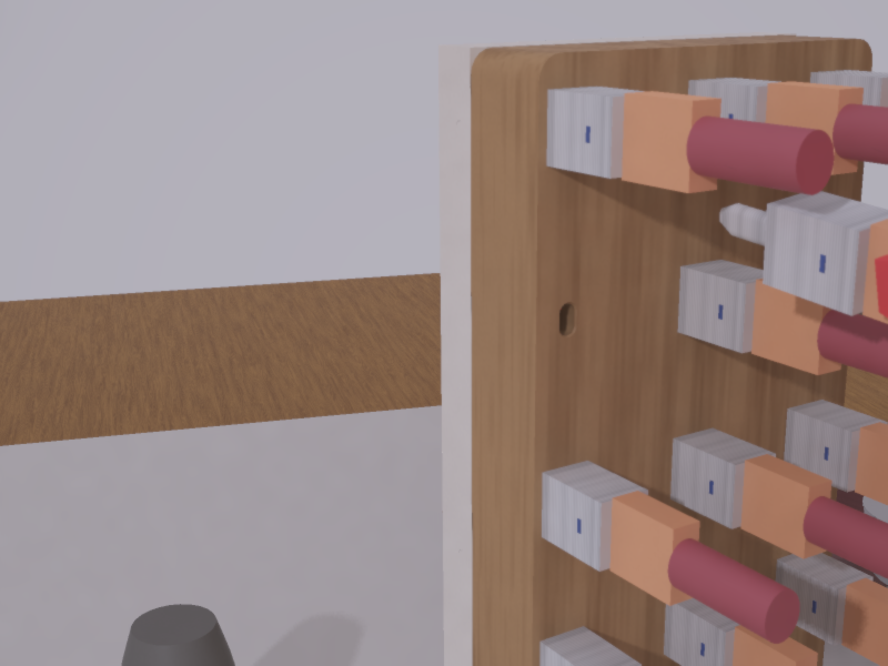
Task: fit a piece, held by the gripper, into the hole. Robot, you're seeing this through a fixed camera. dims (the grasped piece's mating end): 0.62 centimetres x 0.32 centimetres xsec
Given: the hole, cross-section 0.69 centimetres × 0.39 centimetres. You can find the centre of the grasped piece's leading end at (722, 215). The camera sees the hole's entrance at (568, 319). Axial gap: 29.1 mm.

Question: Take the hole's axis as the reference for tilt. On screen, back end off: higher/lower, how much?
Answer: Lower, 4°

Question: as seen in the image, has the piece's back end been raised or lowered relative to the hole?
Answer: it's been lowered.

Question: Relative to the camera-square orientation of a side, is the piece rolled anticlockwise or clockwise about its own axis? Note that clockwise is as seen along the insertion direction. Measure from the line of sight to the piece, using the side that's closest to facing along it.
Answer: Anticlockwise

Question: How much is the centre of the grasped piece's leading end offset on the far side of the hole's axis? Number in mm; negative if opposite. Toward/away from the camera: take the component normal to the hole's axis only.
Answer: 4

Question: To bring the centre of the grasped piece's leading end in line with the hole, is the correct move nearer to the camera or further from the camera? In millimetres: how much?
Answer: 4 mm nearer

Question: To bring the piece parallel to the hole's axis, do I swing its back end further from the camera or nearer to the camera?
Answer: Nearer

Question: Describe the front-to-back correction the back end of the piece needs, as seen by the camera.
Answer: Leaning toward the camera

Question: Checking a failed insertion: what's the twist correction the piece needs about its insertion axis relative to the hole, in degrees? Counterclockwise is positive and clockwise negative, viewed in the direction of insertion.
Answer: -6°

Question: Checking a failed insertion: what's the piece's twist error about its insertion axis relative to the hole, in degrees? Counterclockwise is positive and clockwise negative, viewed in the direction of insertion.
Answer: 6°

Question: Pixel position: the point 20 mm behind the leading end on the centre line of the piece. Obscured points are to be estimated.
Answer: (807, 242)

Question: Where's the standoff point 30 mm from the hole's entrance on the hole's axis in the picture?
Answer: (667, 355)

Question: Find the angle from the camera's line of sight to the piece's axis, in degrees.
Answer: 50

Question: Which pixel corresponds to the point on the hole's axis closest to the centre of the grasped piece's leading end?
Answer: (664, 353)

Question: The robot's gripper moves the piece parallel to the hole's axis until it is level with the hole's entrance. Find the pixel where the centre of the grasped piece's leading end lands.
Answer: (621, 194)

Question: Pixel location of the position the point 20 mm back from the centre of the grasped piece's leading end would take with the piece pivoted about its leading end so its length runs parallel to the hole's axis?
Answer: (805, 232)
